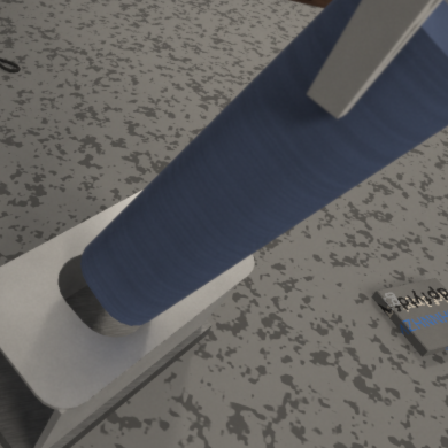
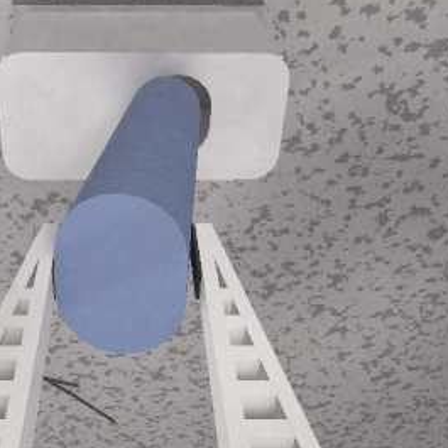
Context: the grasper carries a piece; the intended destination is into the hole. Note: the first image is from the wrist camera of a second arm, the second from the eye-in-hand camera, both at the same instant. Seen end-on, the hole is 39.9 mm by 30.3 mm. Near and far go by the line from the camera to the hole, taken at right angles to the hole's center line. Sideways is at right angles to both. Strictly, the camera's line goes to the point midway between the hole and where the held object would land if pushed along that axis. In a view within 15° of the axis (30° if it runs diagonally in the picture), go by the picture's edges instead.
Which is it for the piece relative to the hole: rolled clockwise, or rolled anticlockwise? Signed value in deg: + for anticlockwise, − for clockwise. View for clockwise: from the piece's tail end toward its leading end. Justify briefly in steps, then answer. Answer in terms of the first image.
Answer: Across its leading end, its midline runs from [92, 242] to [148, 321]
Matched to the hole, that would run from [93, 242] to [147, 321]
So it's rolled about 0°
Answer: 0

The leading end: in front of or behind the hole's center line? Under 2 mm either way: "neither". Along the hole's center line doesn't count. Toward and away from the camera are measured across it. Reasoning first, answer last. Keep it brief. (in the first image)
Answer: The first image: leading end at [120, 281], hole at [102, 293]
The second image: leading end at [165, 121], hole at [175, 117]
Let g be the gap along the axis, d the offset away from the first image's camera, and s the offset to the right in the first image
s ≈ 3.9 mm
In the first image it looks 7.4 mm out along the axis: 0.56 g + 0.83 d - 0.01 s = 7.4
In the second image it looks -4.6 mm across the axis (right is positive): -0.97 d - 0.23 s = -4.6
Solving: g = 7.6 mm, d = 3.8 mm
Answer: behind

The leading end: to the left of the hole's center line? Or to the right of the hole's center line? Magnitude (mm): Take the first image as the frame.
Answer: 3.9 mm right

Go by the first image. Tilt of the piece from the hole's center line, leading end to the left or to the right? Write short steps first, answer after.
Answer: Leading end at [120, 281]
50 mm back along its center line: [199, 216]
If it were straight, that would be at [163, 199]
The difference has a component of 39.8 px to the right
At about 3.12 px/mm, that's 39.8 / 3.12 = 12.8 mm
Its tail end leans asin(12.8 / 50) = 15° that way, so its leading end points to the left
Answer: left
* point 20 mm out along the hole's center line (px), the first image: [116, 266]
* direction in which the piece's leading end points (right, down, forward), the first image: [-0.47, 0.46, 0.75]
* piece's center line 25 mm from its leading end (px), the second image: [160, 138]
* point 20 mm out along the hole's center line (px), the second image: [179, 139]
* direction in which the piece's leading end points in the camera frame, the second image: [0.13, -0.28, 0.95]
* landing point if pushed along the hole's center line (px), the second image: [164, 113]
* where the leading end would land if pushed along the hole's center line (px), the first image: [114, 291]

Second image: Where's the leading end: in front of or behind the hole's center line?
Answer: in front

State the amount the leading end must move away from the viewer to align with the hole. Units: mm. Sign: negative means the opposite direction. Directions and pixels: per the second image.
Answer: 2.8

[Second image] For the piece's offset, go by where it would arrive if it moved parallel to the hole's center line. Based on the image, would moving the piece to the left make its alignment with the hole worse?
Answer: Yes

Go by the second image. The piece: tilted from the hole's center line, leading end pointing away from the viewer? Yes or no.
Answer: yes

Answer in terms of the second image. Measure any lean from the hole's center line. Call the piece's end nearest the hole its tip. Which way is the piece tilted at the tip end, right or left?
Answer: Right
